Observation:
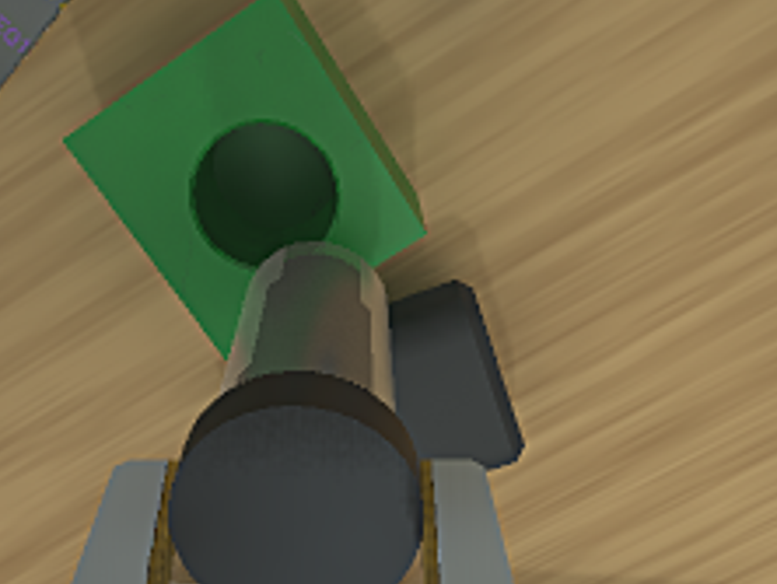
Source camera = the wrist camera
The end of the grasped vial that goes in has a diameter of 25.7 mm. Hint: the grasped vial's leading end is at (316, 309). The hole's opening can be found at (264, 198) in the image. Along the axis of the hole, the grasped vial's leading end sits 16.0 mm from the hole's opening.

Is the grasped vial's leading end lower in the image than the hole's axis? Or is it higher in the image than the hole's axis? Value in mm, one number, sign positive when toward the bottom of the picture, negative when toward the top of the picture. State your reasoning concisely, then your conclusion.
Tip at (316, 309), hole at (264, 198)
Gap along the axis ≈ 16.0 mm
Pushed straight in, it lands at (319, 283)
Its miss has a component of 85.4 px toward the bottom of the picture
Scale that way ≈ 5.17 px/mm
Offset = 85.4 / 5.17 = 16.5 mm
So: 16.5
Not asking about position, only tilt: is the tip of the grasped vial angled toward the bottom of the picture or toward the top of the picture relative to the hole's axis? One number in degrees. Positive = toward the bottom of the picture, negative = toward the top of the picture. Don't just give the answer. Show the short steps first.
Tip at (316, 309)
50 mm back along its center line: (304, 434)
If it were straight, that would be at (304, 420)
The difference has a component of 13.9 px toward the bottom of the picture
At about 6.56 px/mm, that's 13.9 / 6.56 = 2.1 mm
Its back end leans asin(2.1 / 50) = 2° that way, so its tip points toward the top of the picture
So: -2
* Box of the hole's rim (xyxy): [192, 124, 336, 268]
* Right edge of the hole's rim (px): (337, 198)
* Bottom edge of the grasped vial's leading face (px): (317, 368)
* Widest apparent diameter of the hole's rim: 147 px
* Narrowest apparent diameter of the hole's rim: 141 px
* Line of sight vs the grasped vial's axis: 20°
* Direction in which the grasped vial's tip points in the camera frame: [0.00, -0.46, 0.89]
